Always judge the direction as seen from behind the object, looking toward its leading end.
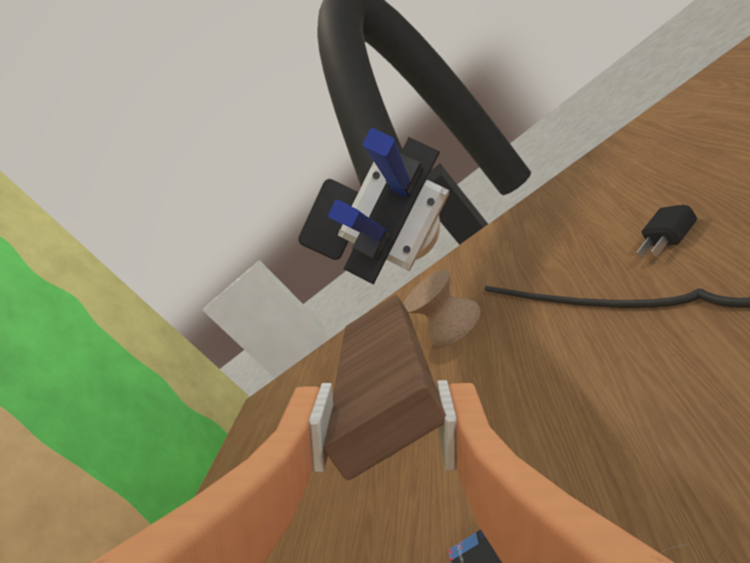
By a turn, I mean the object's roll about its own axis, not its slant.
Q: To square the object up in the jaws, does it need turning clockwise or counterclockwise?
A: clockwise
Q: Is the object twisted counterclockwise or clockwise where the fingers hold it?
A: counterclockwise
